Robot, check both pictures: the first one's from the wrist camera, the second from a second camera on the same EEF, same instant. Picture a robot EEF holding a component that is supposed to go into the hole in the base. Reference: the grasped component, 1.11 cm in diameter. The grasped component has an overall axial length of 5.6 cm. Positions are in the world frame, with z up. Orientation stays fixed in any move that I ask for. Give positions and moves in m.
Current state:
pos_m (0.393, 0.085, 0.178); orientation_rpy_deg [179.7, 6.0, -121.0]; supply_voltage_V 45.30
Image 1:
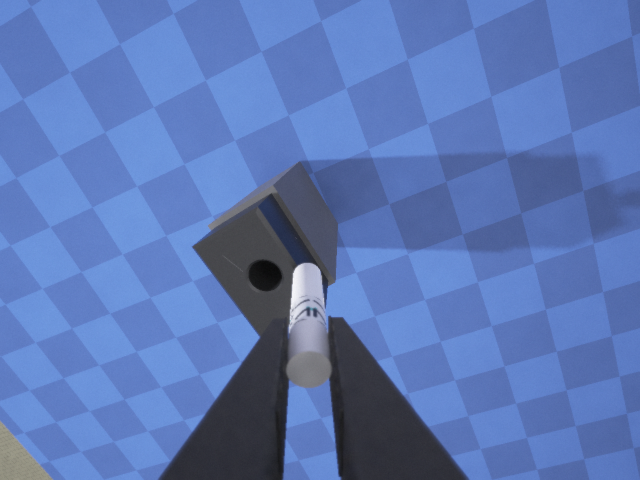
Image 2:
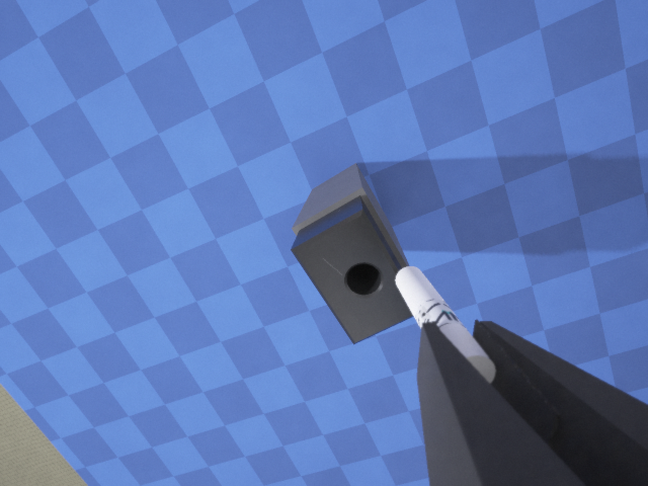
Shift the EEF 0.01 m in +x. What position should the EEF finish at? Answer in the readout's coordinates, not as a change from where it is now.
(0.403, 0.085, 0.178)
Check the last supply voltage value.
45.30 V
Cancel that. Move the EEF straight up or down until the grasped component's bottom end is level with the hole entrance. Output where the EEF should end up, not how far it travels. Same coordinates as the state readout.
(0.393, 0.085, 0.177)
